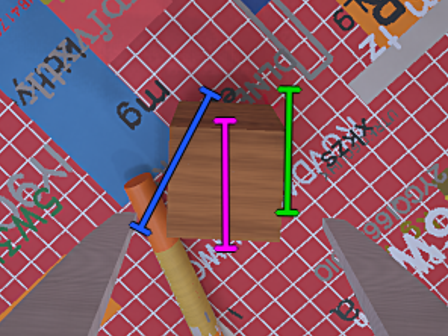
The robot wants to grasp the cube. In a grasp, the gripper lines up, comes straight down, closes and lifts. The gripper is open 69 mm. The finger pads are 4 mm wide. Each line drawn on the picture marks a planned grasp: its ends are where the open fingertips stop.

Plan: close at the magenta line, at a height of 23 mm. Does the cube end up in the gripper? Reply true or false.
false
